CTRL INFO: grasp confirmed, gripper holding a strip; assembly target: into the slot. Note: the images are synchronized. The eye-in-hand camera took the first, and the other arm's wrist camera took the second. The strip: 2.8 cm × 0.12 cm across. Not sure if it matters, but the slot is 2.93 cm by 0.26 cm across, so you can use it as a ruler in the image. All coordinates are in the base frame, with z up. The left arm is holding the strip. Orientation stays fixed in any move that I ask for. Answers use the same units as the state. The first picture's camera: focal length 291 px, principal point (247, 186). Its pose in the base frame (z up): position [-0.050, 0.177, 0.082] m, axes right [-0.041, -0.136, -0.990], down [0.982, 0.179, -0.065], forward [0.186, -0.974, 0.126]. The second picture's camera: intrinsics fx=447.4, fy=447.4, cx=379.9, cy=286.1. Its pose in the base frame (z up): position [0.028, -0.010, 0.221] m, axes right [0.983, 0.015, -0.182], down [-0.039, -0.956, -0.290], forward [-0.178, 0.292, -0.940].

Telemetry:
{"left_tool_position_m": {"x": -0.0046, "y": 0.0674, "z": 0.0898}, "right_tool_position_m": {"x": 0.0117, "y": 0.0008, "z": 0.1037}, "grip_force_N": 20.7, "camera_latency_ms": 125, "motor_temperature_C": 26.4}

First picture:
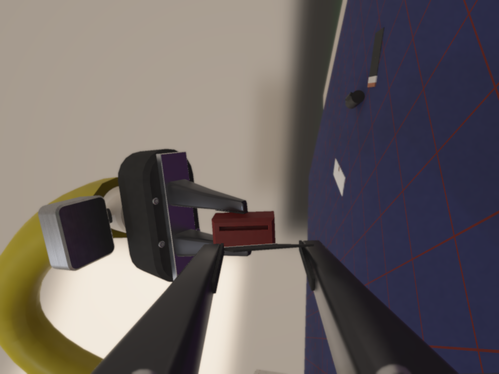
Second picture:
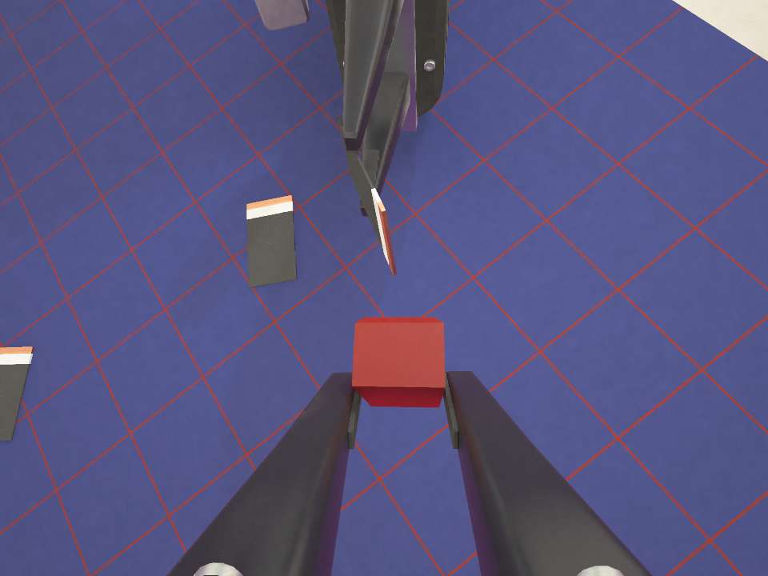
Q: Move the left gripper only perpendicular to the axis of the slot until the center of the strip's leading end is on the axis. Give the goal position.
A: {"x": -0.0043, "y": 0.0676, "z": 0.0926}
